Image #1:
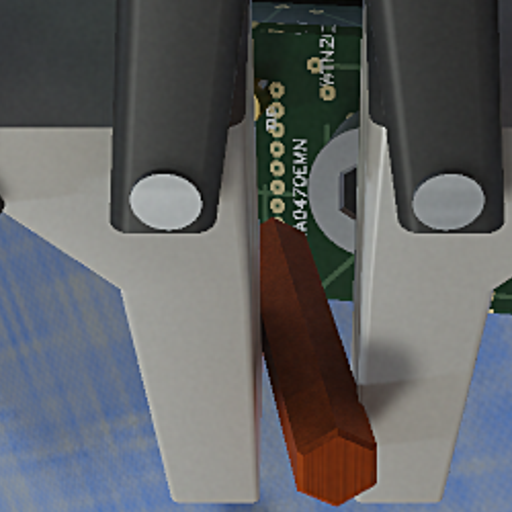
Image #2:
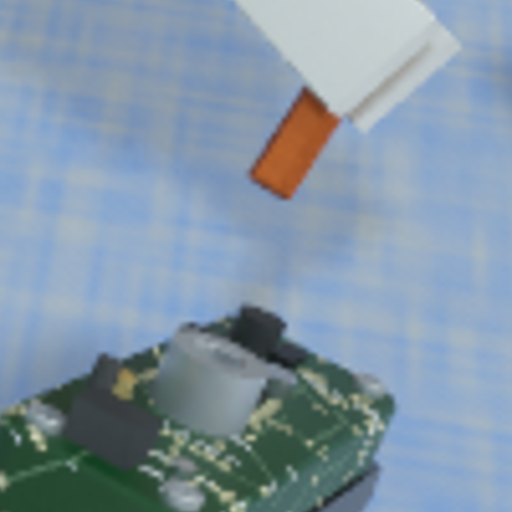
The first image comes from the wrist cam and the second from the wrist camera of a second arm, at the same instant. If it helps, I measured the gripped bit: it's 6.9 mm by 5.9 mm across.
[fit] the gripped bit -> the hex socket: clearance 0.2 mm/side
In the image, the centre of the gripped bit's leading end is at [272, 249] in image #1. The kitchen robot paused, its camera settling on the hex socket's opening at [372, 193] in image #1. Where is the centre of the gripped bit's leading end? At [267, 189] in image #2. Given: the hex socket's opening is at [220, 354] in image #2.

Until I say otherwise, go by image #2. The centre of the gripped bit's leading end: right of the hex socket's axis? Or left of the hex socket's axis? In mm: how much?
left, 3.2 mm
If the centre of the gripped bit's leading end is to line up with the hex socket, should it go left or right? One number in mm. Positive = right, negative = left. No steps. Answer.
+3.2
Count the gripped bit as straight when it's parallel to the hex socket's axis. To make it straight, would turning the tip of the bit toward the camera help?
No
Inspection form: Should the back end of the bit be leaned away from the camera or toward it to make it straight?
The back end should be leaned 19° toward the camera.
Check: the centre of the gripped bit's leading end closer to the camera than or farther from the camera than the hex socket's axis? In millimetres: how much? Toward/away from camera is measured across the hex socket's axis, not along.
closer, 4.2 mm
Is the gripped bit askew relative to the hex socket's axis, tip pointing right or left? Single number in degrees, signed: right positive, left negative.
-9
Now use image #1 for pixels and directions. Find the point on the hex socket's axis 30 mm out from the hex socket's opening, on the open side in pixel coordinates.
[311, 293]
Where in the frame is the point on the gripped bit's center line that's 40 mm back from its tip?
[337, 470]
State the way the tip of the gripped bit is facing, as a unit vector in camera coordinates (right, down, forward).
[-0.14, -0.58, 0.80]
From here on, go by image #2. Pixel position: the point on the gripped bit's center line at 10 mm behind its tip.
[307, 125]
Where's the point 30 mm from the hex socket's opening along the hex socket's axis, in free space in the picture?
[306, 158]
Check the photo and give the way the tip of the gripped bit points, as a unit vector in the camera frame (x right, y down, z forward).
[-0.54, 0.84, 0.01]
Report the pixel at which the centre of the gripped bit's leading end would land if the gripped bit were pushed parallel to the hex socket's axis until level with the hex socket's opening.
[195, 353]
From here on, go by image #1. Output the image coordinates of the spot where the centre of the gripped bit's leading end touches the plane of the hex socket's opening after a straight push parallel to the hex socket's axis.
[328, 172]
